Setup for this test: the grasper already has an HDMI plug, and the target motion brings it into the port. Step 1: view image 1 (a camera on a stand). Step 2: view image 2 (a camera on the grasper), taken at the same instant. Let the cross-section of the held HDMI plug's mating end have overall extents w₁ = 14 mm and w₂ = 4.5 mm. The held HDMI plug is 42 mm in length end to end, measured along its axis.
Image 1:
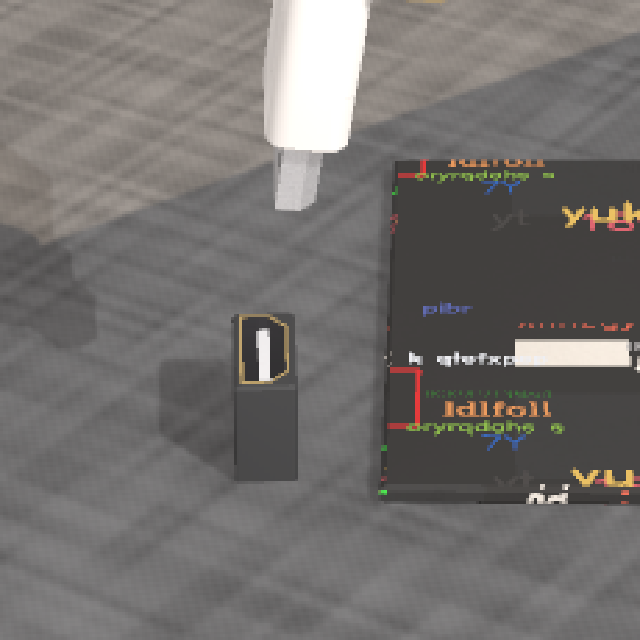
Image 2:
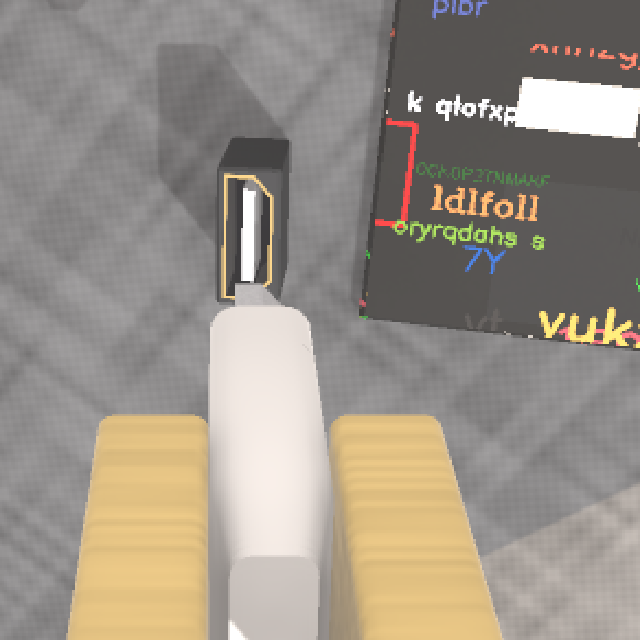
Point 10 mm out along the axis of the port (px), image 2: (237, 268)
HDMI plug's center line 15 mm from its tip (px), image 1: (311, 62)
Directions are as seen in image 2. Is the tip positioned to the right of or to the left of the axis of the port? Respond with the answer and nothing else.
Right
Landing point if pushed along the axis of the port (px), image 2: (278, 262)
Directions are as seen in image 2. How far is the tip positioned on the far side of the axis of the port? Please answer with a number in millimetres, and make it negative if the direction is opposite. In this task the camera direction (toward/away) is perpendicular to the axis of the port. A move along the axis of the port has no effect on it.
1.8
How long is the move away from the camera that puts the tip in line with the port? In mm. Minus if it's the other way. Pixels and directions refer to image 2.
-1.8
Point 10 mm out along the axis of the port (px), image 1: (262, 274)
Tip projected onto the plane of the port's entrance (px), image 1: (295, 360)
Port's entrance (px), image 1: (263, 349)
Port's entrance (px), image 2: (247, 238)
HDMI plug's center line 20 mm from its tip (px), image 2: (263, 459)
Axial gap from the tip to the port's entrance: 24.0 mm
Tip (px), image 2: (256, 346)
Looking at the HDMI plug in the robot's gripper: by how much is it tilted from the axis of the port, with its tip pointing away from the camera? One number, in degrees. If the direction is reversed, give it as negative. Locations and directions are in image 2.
-2
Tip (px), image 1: (293, 178)
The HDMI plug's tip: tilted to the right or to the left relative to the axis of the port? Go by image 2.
Left
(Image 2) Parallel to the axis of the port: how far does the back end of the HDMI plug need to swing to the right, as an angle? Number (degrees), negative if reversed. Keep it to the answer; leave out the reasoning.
-9
